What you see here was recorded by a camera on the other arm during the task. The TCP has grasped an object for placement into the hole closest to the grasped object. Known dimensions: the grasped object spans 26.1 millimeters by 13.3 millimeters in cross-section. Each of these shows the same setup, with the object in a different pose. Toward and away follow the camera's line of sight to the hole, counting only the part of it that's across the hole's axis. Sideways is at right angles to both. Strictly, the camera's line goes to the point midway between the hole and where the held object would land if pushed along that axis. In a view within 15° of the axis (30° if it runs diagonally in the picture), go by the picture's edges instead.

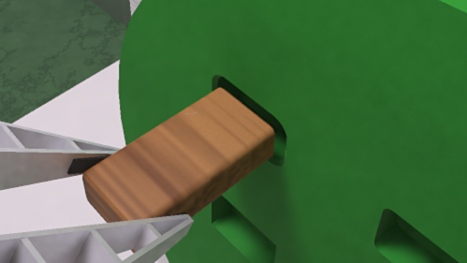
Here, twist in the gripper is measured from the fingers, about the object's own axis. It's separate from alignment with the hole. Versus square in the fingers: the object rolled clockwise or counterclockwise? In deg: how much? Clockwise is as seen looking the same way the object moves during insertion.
0 deg
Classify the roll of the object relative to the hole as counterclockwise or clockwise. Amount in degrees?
0 deg
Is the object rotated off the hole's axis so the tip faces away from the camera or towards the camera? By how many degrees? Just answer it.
0 deg
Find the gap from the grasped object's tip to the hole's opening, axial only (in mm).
0 mm

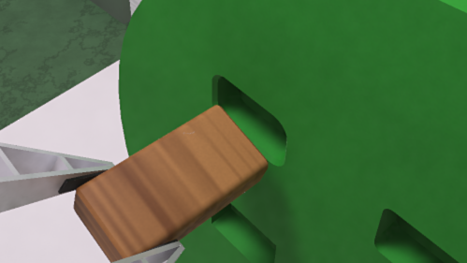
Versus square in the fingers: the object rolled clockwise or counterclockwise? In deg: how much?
Clockwise, 7 deg
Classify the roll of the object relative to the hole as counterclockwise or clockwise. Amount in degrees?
Clockwise, 16 deg
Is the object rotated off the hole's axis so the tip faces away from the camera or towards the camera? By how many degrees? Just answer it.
Away, 2 deg
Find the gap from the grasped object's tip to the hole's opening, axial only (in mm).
5 mm

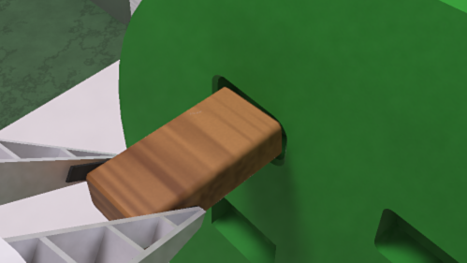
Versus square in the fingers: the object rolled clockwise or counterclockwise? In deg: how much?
0 deg
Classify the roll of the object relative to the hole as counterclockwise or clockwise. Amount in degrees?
Counterclockwise, 6 deg
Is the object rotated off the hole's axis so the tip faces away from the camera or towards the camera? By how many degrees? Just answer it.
0 deg
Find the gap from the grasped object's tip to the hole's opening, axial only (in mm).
0 mm
